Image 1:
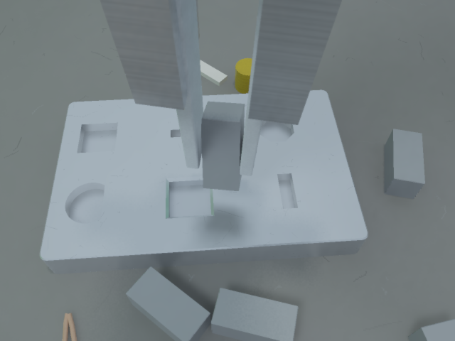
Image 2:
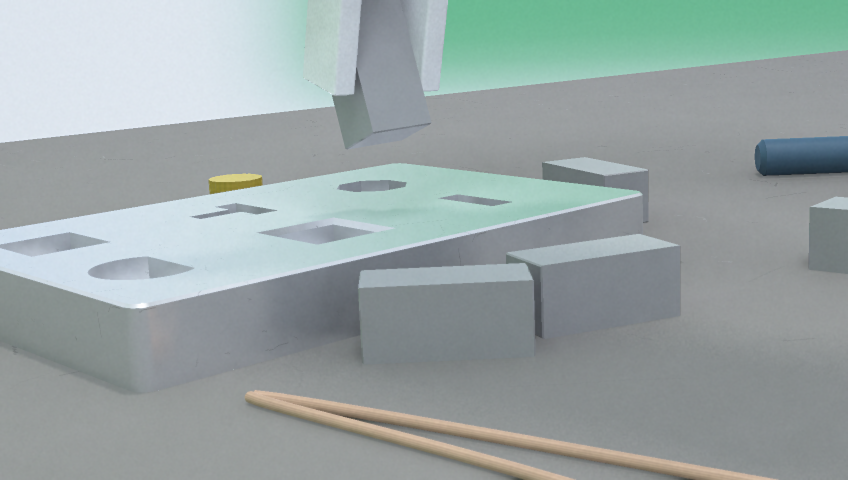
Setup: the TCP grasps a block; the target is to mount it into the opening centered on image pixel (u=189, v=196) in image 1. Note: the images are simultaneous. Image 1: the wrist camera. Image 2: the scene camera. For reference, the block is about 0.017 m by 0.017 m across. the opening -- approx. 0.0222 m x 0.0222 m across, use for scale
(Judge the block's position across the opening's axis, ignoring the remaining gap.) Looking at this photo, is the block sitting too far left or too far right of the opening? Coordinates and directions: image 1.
It's sitting too far right.
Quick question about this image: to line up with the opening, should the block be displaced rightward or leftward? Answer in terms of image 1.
It should be displaced leftward.
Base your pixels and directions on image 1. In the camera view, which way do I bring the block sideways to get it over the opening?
To the left
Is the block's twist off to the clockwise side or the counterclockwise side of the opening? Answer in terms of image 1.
clockwise
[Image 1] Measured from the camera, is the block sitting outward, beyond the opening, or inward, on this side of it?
Inward
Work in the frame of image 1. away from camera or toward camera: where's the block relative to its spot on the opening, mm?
toward camera, 5.4 mm
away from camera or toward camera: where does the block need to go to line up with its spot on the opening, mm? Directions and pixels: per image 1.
away from camera, 5.4 mm
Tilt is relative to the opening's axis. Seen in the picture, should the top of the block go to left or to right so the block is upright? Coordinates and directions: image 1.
left
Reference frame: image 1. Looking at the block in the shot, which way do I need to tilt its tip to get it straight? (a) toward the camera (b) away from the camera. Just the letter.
b
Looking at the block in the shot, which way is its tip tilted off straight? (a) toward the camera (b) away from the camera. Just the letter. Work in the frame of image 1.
a
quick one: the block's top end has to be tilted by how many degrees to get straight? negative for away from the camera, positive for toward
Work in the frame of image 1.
+20°
